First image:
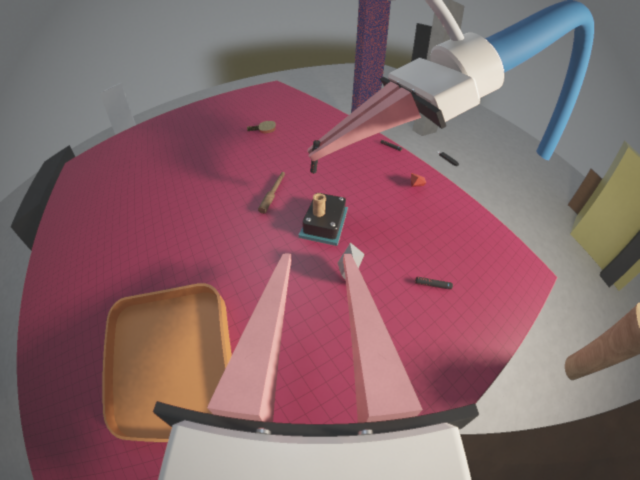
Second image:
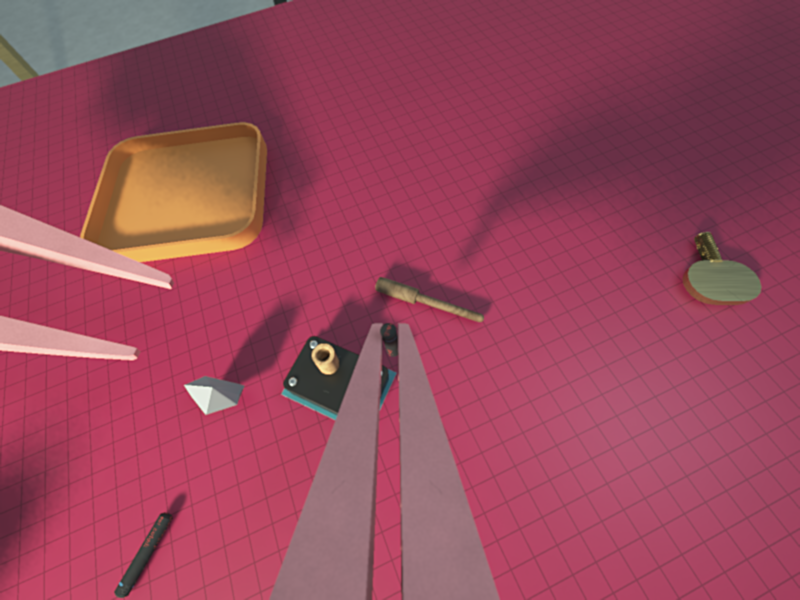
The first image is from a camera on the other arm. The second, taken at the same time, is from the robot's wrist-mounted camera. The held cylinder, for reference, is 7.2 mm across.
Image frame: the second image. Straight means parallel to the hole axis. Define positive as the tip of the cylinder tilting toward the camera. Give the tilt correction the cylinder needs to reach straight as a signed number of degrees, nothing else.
2.8
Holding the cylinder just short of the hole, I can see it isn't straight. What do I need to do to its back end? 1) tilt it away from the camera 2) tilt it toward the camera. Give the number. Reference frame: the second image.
1
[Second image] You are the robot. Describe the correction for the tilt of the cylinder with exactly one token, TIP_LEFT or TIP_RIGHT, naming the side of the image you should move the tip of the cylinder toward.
TIP_LEFT
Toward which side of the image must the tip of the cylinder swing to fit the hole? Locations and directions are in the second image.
Left
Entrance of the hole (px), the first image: [319, 197]
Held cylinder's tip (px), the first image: [313, 172]
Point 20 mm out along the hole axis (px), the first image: [319, 179]
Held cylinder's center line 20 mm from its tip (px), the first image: [315, 156]
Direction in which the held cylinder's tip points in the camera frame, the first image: [-0.11, 0.65, 0.75]
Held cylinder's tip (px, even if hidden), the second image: [393, 350]
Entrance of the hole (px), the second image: [323, 354]
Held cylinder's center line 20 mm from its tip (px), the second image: [391, 340]
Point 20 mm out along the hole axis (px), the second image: [315, 342]
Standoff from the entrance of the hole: 5.2 mm
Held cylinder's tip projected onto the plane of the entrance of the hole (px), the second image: [393, 353]
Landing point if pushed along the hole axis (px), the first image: [313, 176]
